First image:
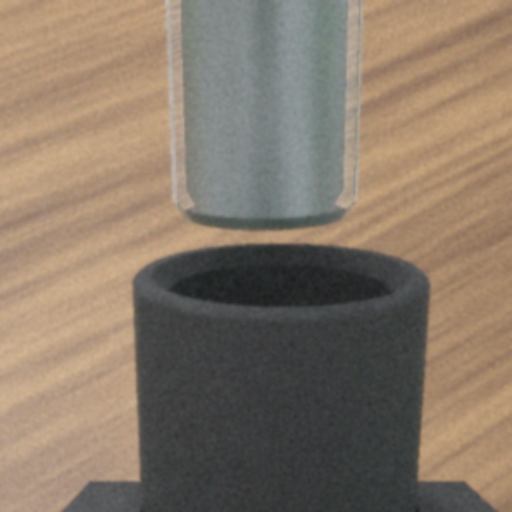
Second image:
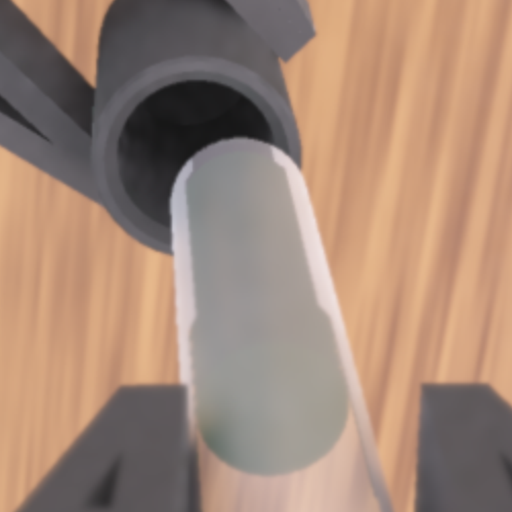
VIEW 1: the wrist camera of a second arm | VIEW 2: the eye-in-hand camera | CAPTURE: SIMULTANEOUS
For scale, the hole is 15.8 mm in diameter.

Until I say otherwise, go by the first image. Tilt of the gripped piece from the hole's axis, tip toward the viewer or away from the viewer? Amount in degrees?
Away, 1 deg

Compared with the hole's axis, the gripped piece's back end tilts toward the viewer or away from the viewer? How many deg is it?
Toward, 1 deg

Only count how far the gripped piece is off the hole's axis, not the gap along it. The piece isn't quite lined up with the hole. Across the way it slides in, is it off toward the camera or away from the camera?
away
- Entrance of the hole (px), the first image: [280, 273]
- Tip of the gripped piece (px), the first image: [264, 212]
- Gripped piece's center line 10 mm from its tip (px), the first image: [264, 65]
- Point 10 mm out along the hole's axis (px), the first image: [282, 124]
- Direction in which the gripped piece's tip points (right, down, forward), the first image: [0.01, 0.90, 0.44]
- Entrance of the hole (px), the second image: [197, 162]
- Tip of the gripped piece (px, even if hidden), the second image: [239, 200]
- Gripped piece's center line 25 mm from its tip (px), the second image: [257, 313]
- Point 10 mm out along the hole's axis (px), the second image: [201, 202]
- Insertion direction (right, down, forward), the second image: [-0.07, -0.55, 0.83]
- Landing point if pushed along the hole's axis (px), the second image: [236, 188]
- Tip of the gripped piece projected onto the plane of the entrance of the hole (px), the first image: [264, 258]

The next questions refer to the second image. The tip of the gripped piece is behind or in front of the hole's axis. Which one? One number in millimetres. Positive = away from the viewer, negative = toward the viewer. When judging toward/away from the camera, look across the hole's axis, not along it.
3

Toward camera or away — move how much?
3 mm toward the camera.

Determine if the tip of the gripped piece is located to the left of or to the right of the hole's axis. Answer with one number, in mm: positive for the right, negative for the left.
4
